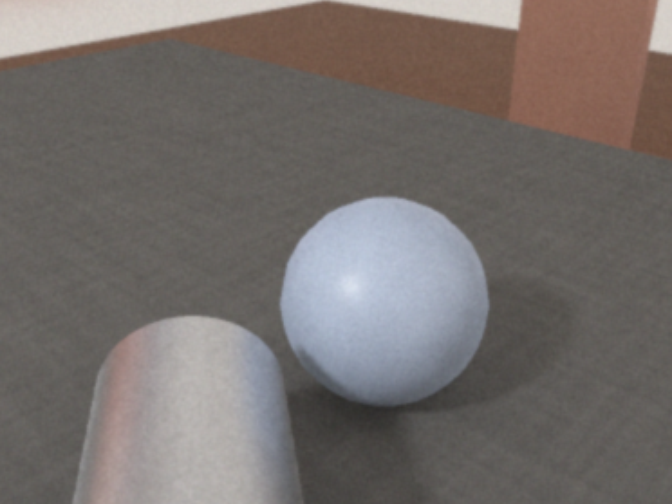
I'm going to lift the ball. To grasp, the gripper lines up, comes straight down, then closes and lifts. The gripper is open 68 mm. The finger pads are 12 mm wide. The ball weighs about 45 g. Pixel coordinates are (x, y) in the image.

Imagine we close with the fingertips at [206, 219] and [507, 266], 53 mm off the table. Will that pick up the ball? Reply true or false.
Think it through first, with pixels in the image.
Way in: clear.
Between the pads: nothing. They close 6 mm short of it.
Answer: false
